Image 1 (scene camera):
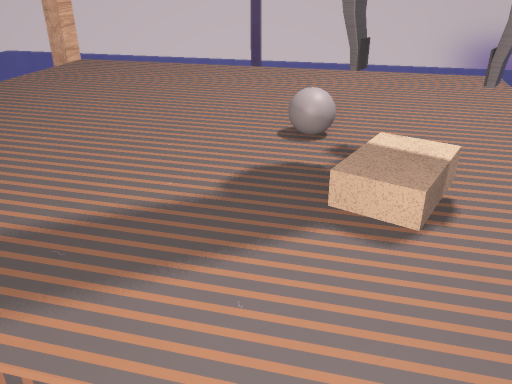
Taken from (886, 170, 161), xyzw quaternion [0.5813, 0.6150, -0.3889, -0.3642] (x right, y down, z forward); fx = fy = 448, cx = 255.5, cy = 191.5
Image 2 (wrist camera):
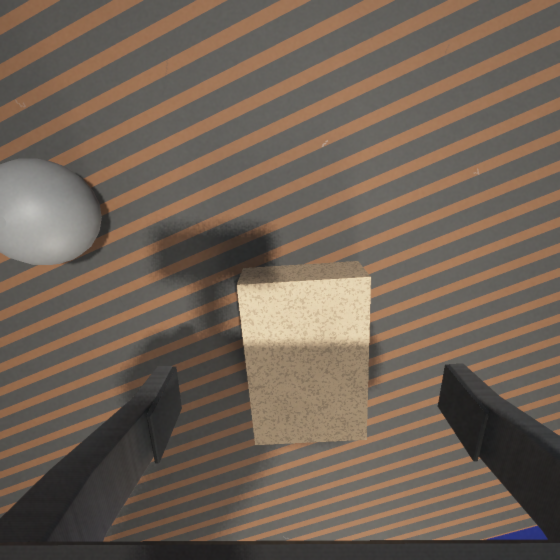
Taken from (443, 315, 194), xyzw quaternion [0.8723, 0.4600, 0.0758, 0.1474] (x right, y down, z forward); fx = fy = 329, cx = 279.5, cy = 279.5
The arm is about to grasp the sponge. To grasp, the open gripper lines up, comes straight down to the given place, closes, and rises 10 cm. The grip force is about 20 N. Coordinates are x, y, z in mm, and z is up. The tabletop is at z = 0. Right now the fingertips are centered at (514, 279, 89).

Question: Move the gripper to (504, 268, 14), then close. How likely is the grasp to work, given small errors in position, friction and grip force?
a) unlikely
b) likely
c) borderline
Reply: a

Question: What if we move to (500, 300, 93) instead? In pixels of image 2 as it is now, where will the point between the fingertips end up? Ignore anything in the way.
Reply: (339, 337)

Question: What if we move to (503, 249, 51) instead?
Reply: (239, 351)

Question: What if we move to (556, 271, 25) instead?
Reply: (327, 374)

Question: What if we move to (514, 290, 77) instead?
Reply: (328, 357)

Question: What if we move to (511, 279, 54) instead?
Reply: (299, 334)

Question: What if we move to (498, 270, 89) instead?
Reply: (264, 369)

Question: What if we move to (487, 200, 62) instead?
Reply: (134, 390)
